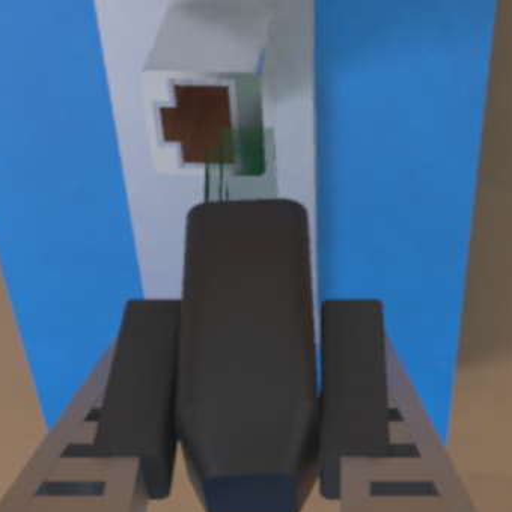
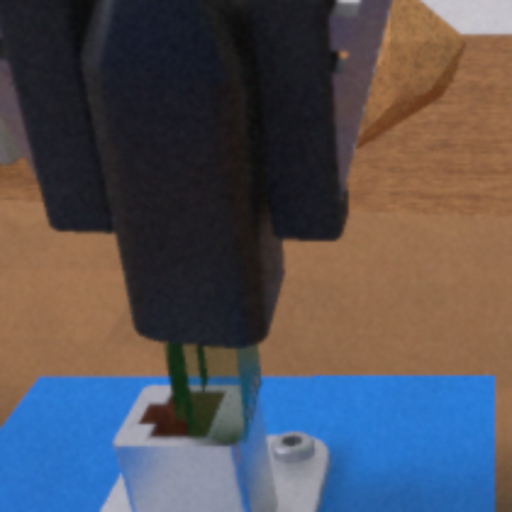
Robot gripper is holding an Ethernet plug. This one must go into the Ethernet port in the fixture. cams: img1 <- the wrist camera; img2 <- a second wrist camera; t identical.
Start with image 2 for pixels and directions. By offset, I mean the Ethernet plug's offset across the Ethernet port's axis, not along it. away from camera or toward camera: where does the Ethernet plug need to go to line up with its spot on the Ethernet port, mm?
away from camera, 5.3 mm
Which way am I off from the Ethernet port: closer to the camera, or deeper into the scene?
Closer to the camera.
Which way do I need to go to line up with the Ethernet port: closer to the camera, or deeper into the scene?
Deeper into the scene.
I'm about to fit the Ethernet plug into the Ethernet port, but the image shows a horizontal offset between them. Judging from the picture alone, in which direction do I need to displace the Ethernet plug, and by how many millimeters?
Left, 4.5 mm.
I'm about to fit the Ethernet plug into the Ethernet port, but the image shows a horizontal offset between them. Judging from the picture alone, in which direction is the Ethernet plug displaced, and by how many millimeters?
Right, 4.5 mm.
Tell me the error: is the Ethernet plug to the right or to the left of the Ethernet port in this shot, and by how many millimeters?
To the right, 4.5 millimeters
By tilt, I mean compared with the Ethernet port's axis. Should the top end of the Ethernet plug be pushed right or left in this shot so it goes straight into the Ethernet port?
Left.
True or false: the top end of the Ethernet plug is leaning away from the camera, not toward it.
False
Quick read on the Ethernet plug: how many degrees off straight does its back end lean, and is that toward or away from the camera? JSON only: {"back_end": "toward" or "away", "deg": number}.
{"back_end": "toward", "deg": 11.0}
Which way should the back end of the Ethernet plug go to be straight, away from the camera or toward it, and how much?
Away from the camera, 11.0 degrees.
